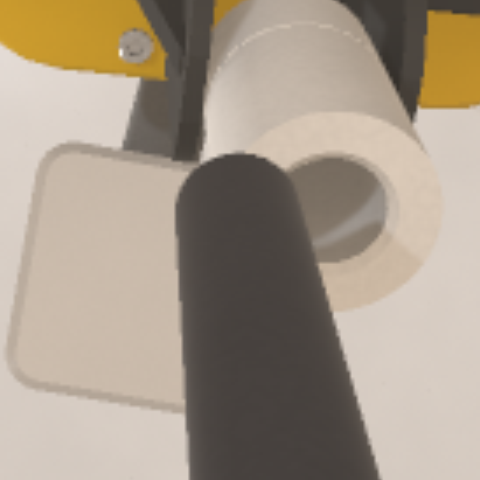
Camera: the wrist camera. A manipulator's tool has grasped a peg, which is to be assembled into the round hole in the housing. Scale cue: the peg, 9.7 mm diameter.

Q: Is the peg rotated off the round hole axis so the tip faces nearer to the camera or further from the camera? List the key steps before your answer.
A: If it were straight, the peg would be seen about 26° from end-on
It's seen about 23° from end-on
Its rear end leans 26 - 23 = 3° nearer to the camera, so its tip points further from the camera
Answer: further

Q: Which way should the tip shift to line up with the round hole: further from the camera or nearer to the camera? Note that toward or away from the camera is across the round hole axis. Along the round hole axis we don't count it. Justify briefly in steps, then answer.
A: Tip at [237, 211], round hole at [330, 215]
Gap along the axis ≈ 8.5 mm
Pushed straight in, it lands at [230, 166]
Its miss has a component of 69.9 px nearer to the camera
Scale that way ≈ 10.73 px/mm
Offset = 69.9 / 10.73 = 6.5 mm
Answer: further
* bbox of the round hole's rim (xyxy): [270, 161, 389, 267]
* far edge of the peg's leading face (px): [251, 266]
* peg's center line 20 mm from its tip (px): [257, 331]
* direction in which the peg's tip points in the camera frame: [0.02, -0.34, 0.94]
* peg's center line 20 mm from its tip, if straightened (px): [259, 349]
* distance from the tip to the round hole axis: 9.7 mm
